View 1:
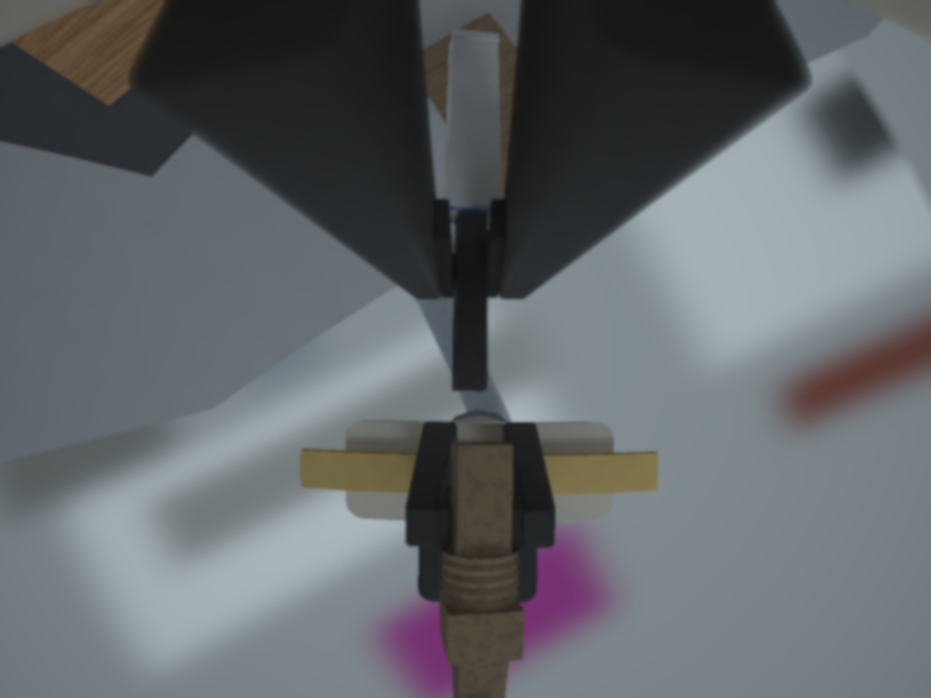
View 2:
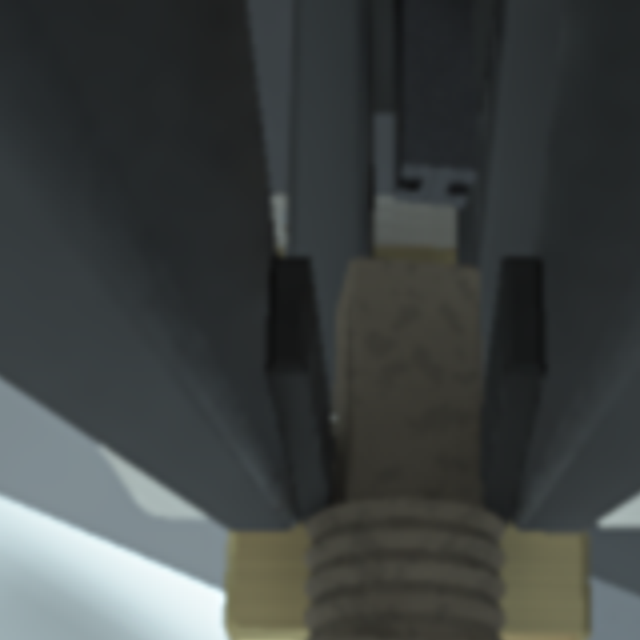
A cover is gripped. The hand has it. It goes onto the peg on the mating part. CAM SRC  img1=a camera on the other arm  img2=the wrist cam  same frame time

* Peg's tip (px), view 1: (469, 390)
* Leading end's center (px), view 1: (481, 442)
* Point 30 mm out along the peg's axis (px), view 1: (467, 550)
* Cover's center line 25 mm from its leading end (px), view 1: (479, 573)
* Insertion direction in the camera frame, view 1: [0.01, -0.99, 0.13]
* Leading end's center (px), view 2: (405, 289)
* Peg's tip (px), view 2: (434, 186)
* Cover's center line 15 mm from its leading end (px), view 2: (405, 466)
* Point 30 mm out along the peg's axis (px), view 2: (436, 535)
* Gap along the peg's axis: 9.6 mm
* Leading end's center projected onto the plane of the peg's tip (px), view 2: (405, 187)
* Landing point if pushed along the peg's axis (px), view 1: (481, 390)
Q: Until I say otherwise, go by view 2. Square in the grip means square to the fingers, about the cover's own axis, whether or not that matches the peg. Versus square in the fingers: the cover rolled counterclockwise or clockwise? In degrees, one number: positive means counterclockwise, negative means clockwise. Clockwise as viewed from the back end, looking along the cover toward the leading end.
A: -9
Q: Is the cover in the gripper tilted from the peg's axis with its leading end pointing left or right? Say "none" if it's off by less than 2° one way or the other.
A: none
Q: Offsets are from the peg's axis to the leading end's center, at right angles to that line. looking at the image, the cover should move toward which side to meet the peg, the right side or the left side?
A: the right side
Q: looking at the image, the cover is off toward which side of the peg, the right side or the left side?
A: the left side
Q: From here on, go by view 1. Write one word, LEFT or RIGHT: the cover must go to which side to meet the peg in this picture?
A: LEFT
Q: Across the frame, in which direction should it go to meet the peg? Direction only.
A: left
